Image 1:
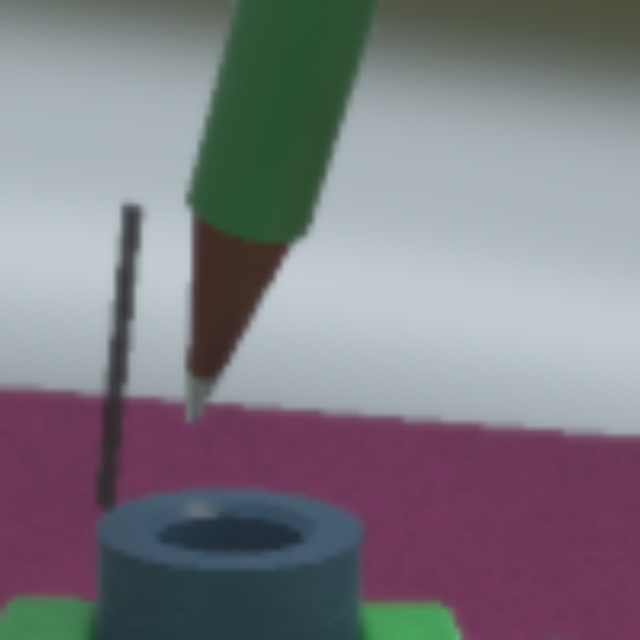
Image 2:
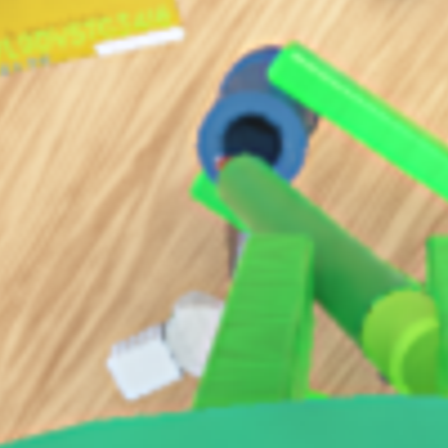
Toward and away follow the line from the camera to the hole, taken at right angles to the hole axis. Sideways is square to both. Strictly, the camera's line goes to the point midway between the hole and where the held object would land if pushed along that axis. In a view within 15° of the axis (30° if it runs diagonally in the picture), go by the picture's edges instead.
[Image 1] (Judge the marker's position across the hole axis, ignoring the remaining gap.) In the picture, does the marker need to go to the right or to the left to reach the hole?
It needs to go to the right.
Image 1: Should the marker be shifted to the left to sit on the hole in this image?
No
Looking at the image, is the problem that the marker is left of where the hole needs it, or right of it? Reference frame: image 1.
It's left of it.
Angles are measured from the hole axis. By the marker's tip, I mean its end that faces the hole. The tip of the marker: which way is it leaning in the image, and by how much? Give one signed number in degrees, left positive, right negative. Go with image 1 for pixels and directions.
13°
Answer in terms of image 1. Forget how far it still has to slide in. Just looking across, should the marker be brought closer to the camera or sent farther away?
closer
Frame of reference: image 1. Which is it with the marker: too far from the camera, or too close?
Too far from the camera, 4.5 mm.
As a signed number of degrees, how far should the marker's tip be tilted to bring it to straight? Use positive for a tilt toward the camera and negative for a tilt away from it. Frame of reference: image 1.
+17°
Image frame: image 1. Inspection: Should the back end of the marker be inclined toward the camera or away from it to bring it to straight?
The back end should be inclined 17° away from the camera.
